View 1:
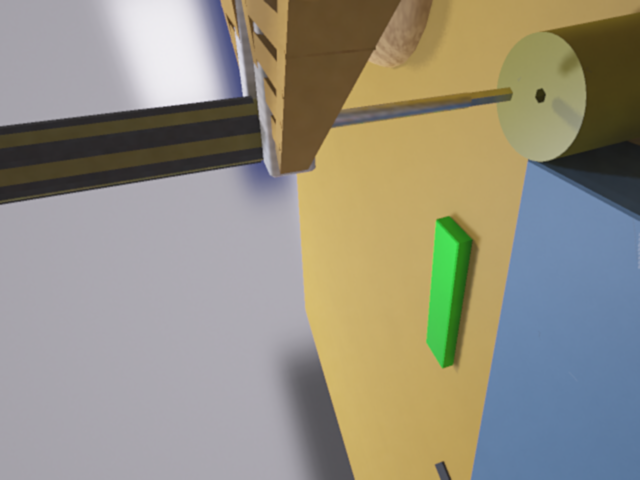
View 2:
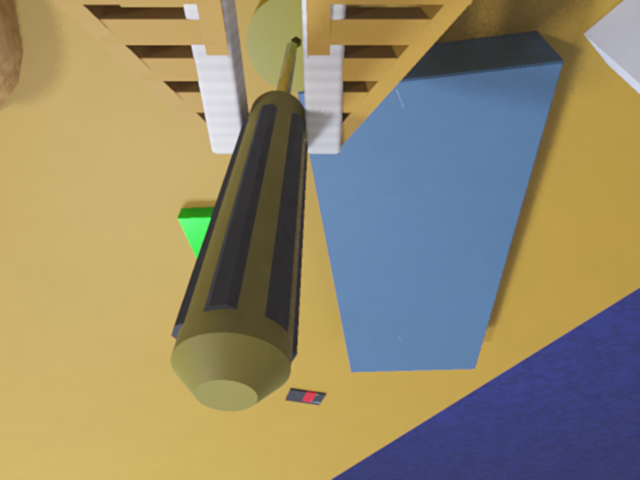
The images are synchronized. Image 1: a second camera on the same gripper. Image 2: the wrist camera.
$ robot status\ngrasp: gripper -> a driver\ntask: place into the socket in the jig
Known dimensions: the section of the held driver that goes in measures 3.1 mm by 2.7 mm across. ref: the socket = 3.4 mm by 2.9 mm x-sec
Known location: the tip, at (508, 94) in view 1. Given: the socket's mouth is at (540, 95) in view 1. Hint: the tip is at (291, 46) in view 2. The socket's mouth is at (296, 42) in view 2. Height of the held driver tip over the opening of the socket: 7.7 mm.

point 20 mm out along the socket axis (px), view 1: (454, 115)
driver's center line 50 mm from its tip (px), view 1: (271, 128)
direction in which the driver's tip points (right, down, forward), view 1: [0.95, -0.21, 0.24]
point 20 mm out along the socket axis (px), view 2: (289, 72)
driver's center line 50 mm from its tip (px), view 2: (276, 129)
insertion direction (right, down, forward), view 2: [0.04, -0.72, 0.69]
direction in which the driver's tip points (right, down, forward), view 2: [0.00, -0.66, 0.76]
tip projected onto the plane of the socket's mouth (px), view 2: (294, 36)
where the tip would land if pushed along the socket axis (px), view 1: (541, 87)

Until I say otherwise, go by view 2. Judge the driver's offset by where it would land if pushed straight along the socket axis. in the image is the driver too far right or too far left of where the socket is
too far left

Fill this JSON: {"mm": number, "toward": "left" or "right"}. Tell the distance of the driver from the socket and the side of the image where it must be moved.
{"mm": 0.9, "toward": "right"}

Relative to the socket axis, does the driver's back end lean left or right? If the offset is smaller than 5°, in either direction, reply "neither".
neither

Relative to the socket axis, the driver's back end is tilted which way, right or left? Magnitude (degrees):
right, 1°

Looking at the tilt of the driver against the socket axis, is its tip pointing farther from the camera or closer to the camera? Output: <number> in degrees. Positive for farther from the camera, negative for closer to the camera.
6

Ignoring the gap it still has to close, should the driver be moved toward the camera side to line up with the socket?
No

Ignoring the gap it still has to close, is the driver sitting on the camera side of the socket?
Yes

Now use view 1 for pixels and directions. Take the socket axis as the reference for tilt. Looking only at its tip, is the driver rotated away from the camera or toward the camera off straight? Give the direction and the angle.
Away from the camera, 5°

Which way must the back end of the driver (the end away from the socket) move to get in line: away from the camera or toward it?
Away from the camera
